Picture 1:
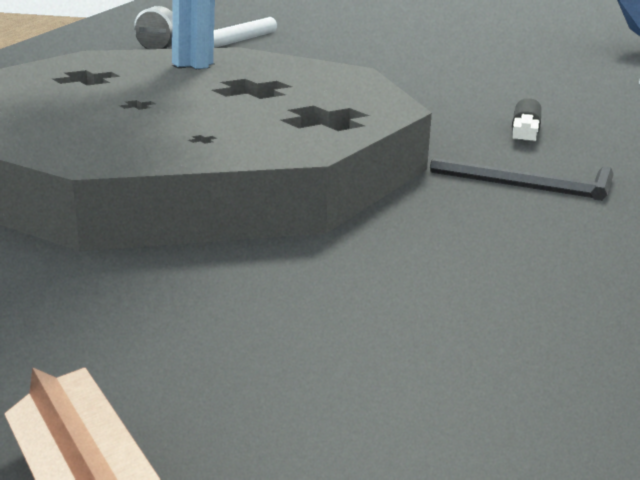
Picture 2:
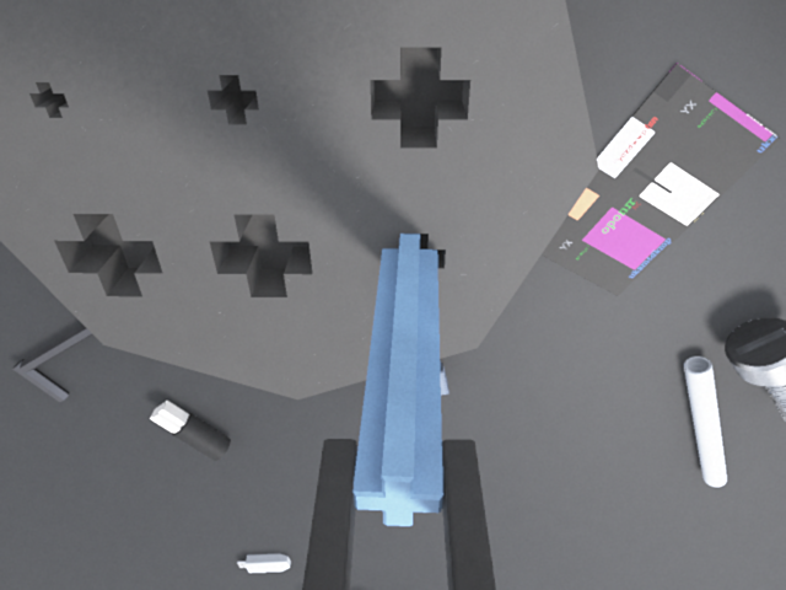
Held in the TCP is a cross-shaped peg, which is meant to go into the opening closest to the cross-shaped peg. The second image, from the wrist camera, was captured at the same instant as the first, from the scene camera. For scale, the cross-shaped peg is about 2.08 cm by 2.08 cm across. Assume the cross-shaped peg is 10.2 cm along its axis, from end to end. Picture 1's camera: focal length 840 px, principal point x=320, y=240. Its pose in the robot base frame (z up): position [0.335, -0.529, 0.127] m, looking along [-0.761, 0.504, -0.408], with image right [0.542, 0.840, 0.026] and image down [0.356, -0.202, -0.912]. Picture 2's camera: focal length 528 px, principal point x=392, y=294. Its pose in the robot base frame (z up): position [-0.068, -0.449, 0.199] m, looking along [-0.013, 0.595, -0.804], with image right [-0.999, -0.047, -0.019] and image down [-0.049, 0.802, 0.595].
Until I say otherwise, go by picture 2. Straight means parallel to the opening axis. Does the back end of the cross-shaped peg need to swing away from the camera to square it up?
No

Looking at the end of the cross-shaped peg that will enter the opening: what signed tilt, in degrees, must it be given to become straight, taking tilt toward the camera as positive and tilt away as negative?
-2°

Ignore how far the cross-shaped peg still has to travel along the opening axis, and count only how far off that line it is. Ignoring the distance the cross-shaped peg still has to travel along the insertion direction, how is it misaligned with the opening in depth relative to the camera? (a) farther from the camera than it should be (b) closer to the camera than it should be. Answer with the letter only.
b

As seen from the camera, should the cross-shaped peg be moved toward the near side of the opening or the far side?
far

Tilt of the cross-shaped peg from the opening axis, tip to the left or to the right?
right
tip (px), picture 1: x=192, y=64
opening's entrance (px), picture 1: x=193, y=64
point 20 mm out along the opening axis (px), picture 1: x=192, y=26
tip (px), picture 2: x=409, y=255
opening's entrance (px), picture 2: x=416, y=258
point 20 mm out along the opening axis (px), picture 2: x=417, y=289
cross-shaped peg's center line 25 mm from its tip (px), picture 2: x=407, y=296
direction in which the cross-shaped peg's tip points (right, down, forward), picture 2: [0.05, -0.62, 0.78]
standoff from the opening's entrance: 0.0006 m
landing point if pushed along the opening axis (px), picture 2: x=409, y=255
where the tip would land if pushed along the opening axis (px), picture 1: x=192, y=66
